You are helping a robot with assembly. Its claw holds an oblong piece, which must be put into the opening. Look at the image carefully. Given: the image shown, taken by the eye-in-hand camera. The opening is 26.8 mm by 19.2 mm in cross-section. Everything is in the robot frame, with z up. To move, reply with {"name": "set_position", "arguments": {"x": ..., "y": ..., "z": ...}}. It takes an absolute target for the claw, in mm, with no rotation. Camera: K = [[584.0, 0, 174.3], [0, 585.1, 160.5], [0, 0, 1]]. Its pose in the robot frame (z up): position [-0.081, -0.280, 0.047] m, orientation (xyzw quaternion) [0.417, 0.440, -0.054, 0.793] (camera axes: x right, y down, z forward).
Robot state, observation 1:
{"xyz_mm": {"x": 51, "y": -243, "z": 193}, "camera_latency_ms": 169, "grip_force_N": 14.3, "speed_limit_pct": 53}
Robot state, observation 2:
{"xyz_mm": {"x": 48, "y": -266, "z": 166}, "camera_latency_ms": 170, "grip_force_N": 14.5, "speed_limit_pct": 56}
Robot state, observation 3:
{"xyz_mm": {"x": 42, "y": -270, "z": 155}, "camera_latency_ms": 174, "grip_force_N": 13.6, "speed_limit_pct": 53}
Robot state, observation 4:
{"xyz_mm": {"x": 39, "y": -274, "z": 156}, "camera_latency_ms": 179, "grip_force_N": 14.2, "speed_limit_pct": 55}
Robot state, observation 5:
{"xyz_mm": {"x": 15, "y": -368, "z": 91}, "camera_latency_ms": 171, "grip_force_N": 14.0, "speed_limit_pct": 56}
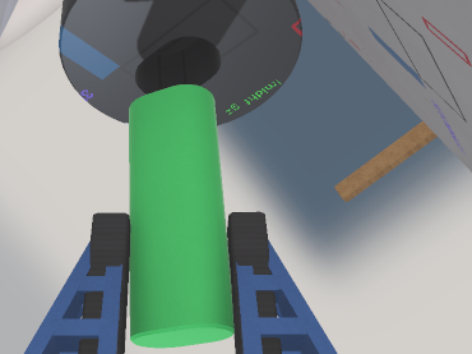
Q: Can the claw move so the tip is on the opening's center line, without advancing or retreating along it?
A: {"name": "set_position", "arguments": {"x": 18, "y": -368, "z": 90}}
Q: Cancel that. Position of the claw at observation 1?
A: {"x": 51, "y": -243, "z": 193}
